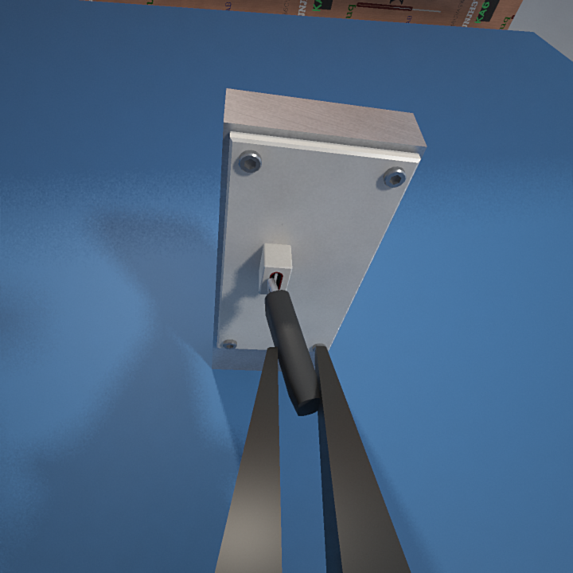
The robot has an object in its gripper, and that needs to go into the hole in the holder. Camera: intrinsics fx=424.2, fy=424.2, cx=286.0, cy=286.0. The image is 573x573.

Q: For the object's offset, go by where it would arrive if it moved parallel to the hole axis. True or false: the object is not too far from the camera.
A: False
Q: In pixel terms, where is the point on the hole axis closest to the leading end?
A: (275, 283)
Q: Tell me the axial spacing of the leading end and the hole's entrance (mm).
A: 0 mm
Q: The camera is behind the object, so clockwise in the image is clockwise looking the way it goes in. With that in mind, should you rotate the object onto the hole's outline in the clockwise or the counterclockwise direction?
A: Rotate it in the clockwise direction.
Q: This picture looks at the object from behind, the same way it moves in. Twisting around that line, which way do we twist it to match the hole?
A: Clockwise.
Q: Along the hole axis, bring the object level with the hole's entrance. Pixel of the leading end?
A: (271, 284)
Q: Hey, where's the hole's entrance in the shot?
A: (275, 281)
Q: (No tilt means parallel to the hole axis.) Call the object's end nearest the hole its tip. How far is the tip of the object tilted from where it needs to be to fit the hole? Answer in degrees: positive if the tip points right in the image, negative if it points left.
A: -13°
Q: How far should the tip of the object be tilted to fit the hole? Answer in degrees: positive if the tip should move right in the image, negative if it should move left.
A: +13°
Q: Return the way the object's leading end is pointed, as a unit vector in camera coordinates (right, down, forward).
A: [-0.26, -0.78, 0.57]
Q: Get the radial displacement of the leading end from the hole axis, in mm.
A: 2 mm
